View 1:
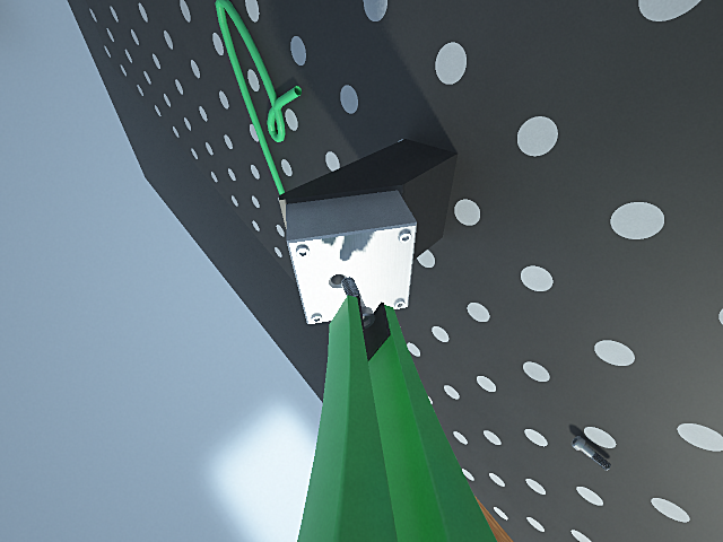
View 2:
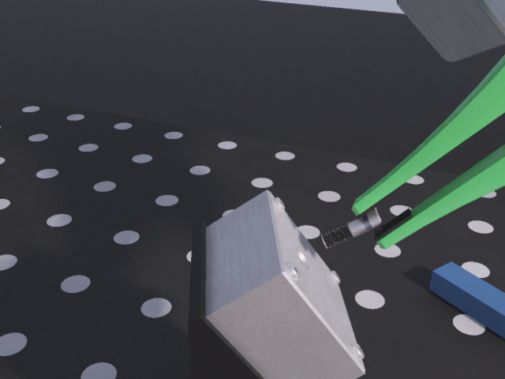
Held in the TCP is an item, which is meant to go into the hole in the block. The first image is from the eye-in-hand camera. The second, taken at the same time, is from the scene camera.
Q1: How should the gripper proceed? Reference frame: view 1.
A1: Swing the item's rear end 7° left and 2° toward the camera, pivoting on its leading end. Move the item 4.0 mm left and 7.3 mm away from the camera. Then slide it straight in.
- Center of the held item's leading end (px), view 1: [347, 281]
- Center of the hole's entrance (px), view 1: [338, 281]
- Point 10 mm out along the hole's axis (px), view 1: [341, 297]
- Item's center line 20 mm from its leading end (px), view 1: [362, 317]
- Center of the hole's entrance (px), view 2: [302, 258]
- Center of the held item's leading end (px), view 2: [324, 241]
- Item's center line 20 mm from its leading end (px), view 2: [373, 220]
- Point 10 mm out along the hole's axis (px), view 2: [326, 245]
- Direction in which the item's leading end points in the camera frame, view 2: [-0.89, 0.41, 0.19]
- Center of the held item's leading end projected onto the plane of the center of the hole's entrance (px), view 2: [304, 253]
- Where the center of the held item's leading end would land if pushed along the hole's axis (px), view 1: [344, 268]

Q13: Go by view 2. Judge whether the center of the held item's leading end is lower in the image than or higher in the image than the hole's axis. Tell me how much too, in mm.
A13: Higher, 1.4 mm

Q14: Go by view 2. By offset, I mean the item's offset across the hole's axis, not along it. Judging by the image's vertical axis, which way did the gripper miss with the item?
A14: Up

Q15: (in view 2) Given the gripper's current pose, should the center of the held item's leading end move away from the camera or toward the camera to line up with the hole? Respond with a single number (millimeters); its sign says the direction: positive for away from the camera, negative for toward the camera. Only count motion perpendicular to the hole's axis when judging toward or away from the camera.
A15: -8.1

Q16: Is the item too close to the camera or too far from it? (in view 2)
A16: Too far

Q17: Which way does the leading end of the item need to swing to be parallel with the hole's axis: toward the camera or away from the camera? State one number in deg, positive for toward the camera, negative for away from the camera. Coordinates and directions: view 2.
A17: -2

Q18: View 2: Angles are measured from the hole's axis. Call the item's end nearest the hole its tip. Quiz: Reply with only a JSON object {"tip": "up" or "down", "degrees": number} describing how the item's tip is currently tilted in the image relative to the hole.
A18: {"tip": "up", "degrees": 7}
